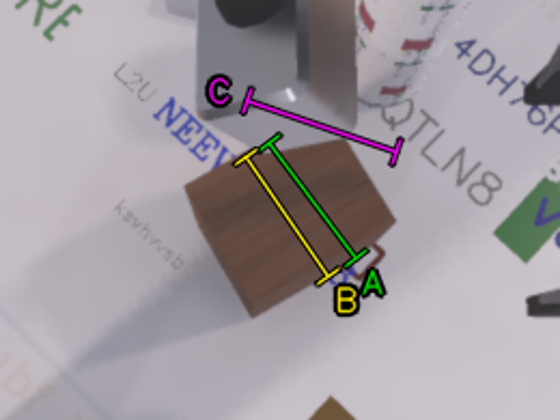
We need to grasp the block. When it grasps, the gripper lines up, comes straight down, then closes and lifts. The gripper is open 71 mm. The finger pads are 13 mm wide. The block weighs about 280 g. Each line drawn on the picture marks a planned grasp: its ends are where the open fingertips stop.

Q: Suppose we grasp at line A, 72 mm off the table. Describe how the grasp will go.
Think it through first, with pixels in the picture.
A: Open fingertips: (269, 143) and (355, 258)
Way in: clear.
The fingers overlap it by 26 mm from their tips.
Width at the pads: 63 mm
Once gripped, the pads press on it about 5° from head-on.
Weight: about 280 g
Center of mass: (284, 224), 14 mm horizontally from the middle of where it's gripped
The pads can hold that.
Answer: It's held firmly, and lifts cleanly.
